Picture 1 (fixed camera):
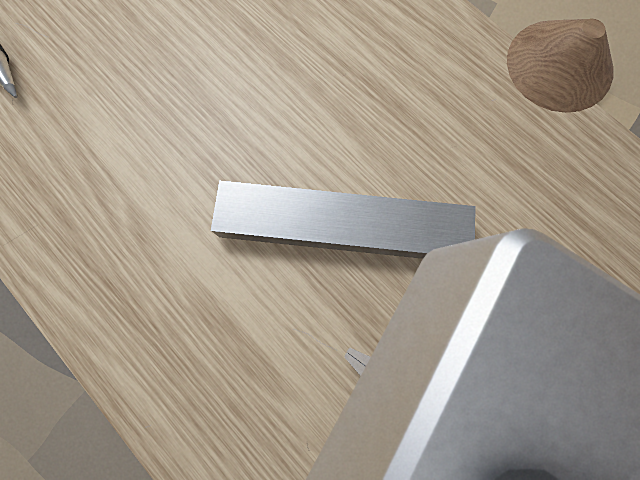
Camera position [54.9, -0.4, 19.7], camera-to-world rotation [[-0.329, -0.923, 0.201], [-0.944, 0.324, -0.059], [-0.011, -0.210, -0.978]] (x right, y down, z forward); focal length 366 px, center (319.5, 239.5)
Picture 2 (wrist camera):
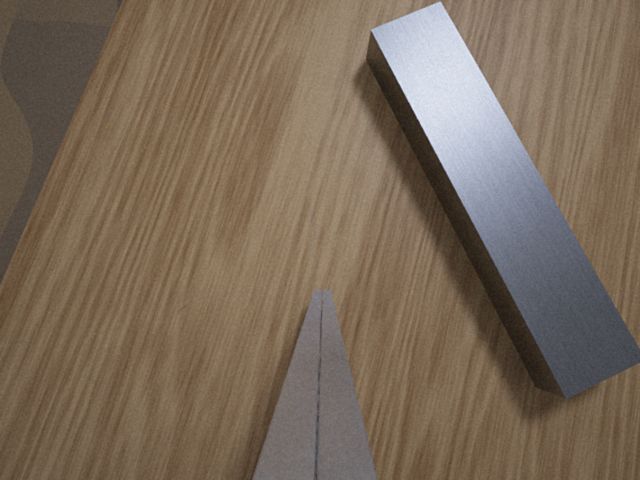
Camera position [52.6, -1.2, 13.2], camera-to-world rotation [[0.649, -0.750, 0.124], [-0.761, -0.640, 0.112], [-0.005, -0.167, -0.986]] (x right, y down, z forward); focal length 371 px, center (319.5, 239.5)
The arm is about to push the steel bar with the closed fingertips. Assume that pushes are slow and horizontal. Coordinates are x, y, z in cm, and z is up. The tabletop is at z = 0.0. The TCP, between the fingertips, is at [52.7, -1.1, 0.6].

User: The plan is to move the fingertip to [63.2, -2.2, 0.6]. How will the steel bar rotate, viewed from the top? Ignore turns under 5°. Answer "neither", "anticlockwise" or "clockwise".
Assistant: clockwise
